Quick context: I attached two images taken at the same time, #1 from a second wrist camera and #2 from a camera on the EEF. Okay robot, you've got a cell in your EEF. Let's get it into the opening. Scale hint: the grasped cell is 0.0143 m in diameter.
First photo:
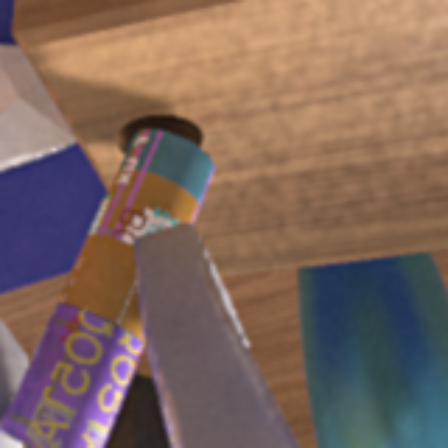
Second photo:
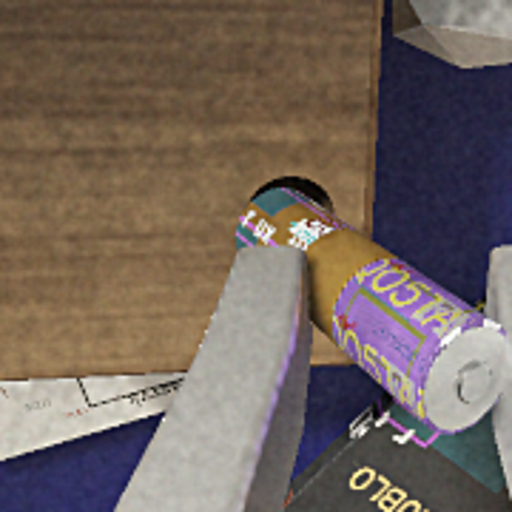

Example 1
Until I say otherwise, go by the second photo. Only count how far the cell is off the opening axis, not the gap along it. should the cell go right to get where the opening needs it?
yes

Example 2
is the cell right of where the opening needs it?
no

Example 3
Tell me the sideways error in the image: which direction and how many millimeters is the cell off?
Left, 2.6 mm

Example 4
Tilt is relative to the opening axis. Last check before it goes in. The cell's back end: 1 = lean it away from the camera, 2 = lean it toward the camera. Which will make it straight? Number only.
1

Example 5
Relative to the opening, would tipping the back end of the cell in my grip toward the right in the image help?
No

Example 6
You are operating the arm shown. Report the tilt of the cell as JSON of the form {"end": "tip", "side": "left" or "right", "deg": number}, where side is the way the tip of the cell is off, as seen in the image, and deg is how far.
{"end": "tip", "side": "left", "deg": 26}

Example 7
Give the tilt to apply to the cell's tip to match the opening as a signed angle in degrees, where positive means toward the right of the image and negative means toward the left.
+26°
